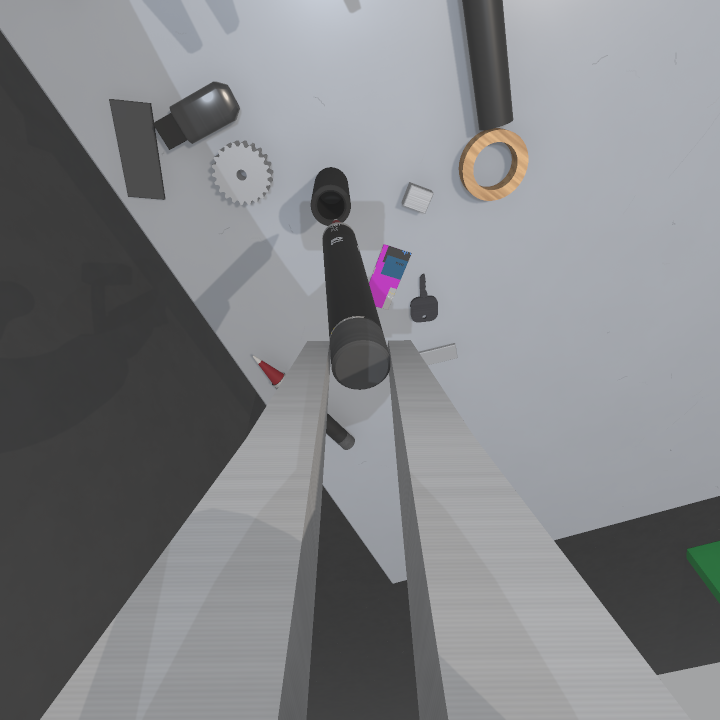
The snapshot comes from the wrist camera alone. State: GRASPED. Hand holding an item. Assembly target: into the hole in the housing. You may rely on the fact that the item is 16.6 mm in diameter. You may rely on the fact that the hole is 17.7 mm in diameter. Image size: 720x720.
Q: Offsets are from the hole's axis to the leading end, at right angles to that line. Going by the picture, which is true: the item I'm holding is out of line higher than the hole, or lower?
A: higher
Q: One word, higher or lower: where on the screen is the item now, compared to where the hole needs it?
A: higher
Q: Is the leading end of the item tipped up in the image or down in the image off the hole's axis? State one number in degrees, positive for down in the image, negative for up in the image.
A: 0
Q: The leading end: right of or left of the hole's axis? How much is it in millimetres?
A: Right, 3.0 mm
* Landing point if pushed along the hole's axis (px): (335, 203)
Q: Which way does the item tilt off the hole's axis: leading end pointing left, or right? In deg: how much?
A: Left, 3 deg
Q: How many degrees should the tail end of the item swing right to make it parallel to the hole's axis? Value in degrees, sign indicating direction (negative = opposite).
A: -3
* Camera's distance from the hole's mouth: 28.9 cm
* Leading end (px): (335, 220)
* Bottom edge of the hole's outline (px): (331, 220)
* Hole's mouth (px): (330, 206)
